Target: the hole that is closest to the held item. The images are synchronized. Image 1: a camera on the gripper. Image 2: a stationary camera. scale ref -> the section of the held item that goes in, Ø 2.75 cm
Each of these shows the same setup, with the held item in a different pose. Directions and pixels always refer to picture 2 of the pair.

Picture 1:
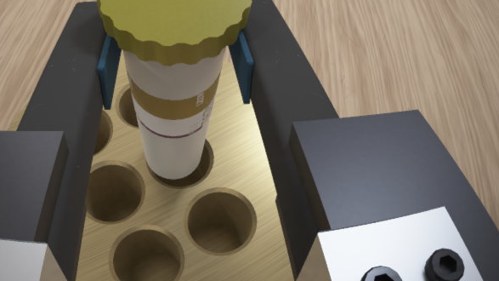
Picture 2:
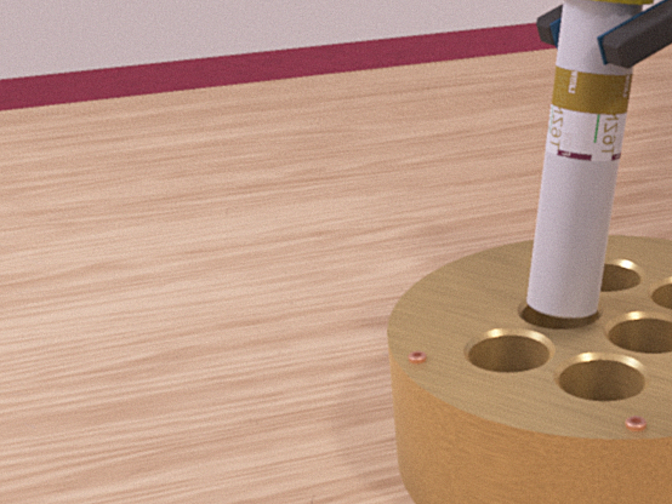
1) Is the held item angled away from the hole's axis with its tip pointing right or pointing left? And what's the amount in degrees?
Left, 7 degrees
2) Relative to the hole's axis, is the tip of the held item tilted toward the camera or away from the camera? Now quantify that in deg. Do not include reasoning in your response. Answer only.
Toward, 7 degrees

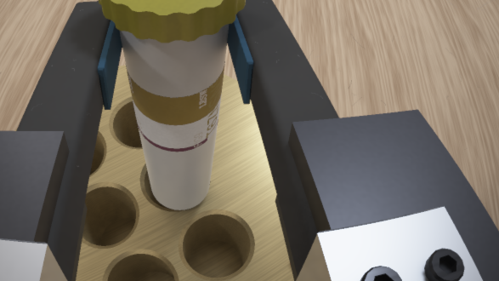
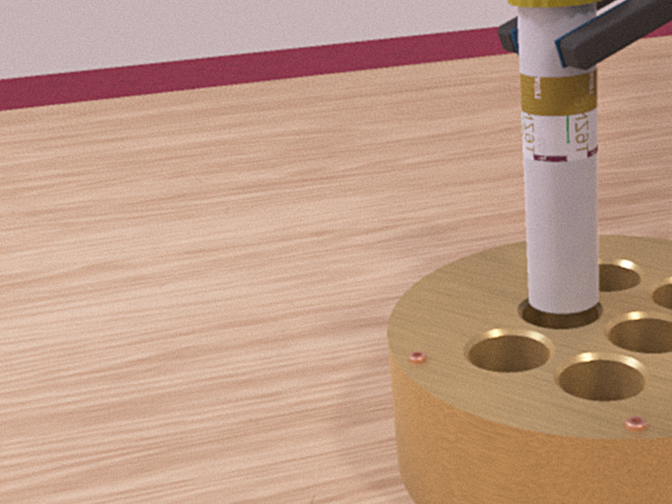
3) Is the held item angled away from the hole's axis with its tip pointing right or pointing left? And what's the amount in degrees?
Right, 2 degrees
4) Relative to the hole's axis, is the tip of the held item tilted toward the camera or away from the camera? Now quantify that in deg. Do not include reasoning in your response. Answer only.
Toward, 2 degrees
